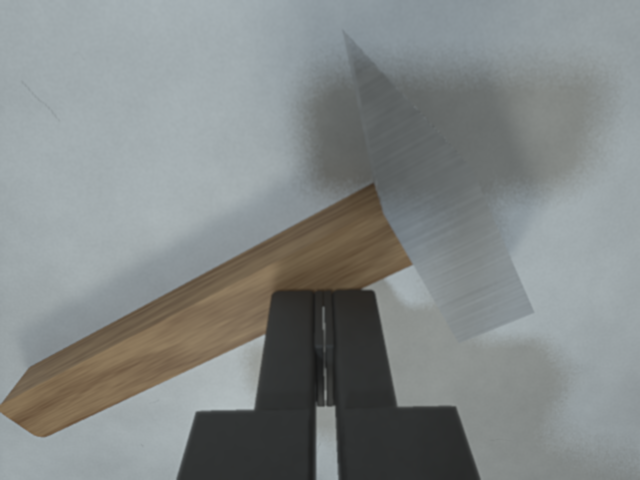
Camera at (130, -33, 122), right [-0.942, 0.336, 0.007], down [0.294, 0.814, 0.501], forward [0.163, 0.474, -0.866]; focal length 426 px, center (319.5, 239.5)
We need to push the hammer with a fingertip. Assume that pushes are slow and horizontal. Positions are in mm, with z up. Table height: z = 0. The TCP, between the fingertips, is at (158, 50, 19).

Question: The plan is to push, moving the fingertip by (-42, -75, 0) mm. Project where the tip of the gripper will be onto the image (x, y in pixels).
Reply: (395, 7)

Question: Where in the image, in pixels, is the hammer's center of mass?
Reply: (408, 229)

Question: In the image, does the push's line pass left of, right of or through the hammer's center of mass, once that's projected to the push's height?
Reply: Left of it

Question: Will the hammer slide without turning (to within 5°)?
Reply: No
